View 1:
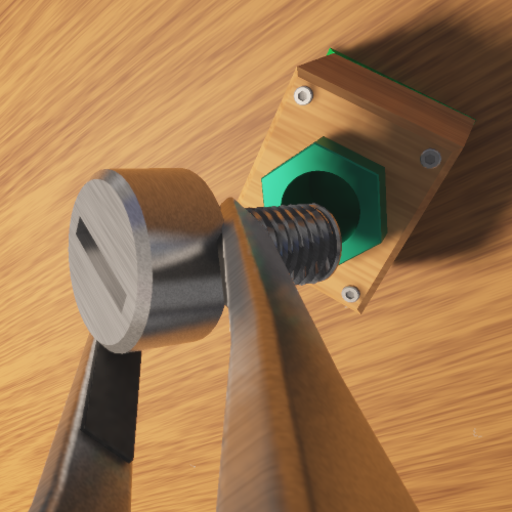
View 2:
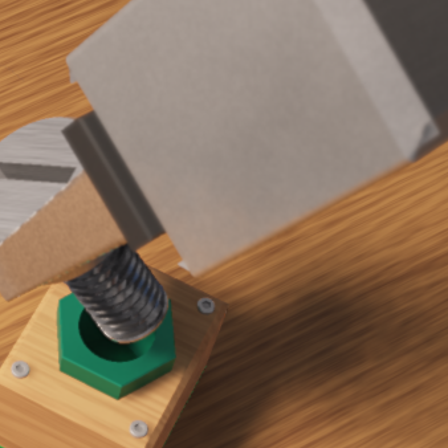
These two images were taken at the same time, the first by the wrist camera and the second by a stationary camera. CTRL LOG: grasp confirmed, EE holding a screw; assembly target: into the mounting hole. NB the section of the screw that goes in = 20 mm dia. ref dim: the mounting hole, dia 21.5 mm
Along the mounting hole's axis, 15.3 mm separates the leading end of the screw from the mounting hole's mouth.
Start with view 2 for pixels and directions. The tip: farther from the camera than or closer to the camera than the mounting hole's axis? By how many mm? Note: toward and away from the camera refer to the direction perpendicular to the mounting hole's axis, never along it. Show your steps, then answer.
View 2: tip at (136, 313), mounting hole at (117, 327)
View 1: tip at (315, 243), mounting hole at (319, 210)
Let g be the gap along the axis, d the offset away from view 2's camera, and s the offset to the right in view 2
s ≈ 4.0 mm
In view 2 it looks 4.7 mm out along the axis: 0.49 g + 0.87 d - 0.01 s = 4.7
In view 1 it looks 6.5 mm out along the axis: 0.38 g - 0.82 d - 0.44 s = 6.5
Solving: g = 15.1 mm, d = -3.1 mm
Answer: 3.1 mm closer

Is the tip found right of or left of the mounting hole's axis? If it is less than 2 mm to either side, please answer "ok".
right

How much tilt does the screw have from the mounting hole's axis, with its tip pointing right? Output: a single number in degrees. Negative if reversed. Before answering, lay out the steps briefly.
Tip at (136, 313)
50 mm back along its center line: (46, 194)
If it were straight, that would be at (164, 210)
The difference has a component of 119.1 px left
At about 4.21 px/mm, that's 119.1 / 4.21 = 28.3 mm
Its back end leans asin(28.3 / 50) = 34° that way, so its tip points right
Answer: 34

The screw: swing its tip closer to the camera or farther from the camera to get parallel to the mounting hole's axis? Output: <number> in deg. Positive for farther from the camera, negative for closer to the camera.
3
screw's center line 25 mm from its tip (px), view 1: (233, 250)
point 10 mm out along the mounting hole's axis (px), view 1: (309, 221)
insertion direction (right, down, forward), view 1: [0.44, -0.34, 0.83]
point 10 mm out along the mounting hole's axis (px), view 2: (121, 309)
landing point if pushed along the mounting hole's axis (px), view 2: (128, 340)
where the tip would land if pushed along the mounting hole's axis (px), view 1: (331, 224)
